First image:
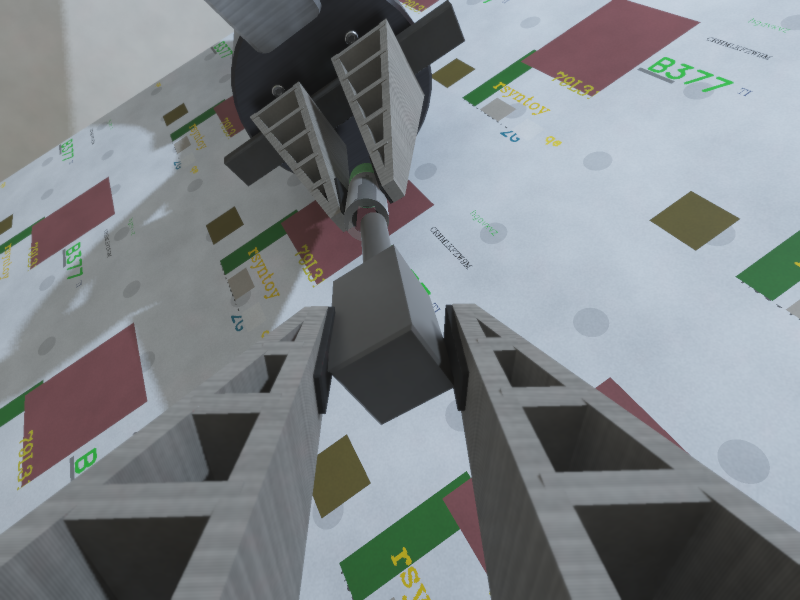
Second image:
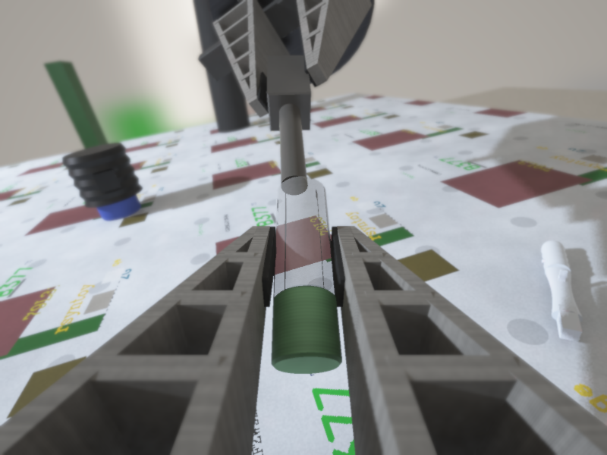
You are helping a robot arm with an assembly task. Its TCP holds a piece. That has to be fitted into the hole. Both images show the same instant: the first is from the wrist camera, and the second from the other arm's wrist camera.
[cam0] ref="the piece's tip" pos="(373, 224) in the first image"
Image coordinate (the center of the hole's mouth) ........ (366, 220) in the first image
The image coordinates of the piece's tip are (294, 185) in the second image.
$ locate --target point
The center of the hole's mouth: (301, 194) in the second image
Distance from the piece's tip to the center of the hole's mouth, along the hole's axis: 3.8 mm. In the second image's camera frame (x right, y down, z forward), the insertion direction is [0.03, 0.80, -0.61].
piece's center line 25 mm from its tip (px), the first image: (379, 267)
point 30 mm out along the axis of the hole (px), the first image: (365, 270)
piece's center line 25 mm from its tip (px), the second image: (290, 128)
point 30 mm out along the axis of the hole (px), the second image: (299, 122)
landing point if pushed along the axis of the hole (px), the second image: (294, 196)
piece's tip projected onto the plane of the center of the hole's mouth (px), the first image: (373, 219)
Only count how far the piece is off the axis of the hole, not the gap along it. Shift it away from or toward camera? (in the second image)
Toward
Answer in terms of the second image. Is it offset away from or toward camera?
Away
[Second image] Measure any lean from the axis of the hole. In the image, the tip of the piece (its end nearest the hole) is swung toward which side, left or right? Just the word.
right
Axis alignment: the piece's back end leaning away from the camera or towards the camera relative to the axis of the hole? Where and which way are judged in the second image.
away
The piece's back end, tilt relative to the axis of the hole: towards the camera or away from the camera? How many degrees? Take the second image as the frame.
2° away
